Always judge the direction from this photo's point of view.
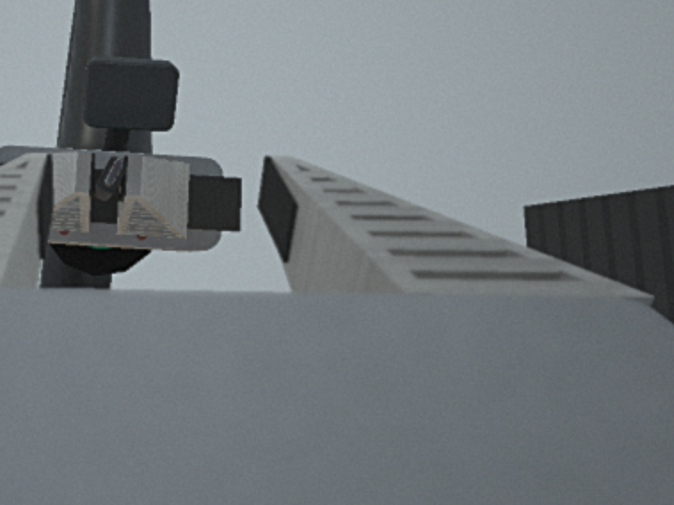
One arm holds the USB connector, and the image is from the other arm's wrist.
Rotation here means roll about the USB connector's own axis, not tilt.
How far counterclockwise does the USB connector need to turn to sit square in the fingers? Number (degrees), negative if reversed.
24
